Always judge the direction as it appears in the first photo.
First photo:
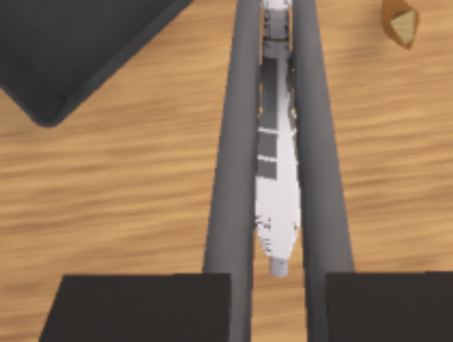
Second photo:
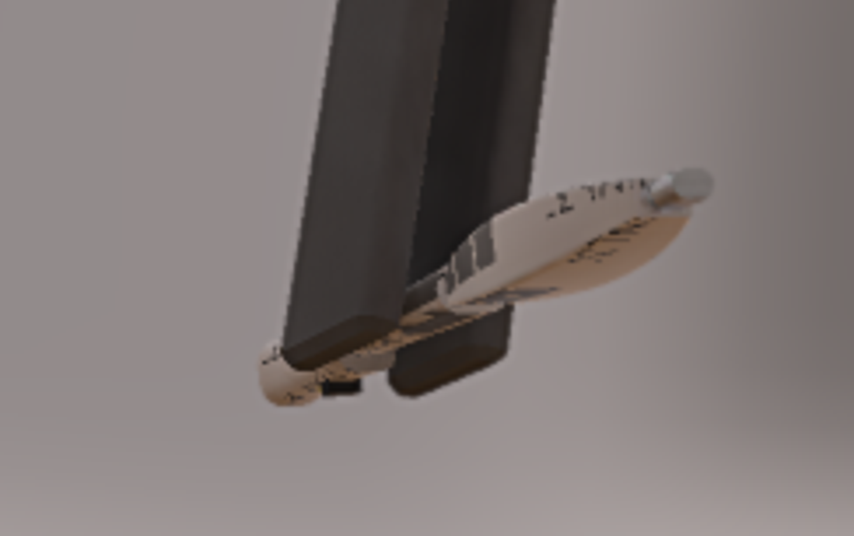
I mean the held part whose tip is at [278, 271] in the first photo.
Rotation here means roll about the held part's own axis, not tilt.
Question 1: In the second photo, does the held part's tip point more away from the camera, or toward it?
Toward

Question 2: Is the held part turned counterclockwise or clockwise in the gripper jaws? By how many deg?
Clockwise, 17.0°
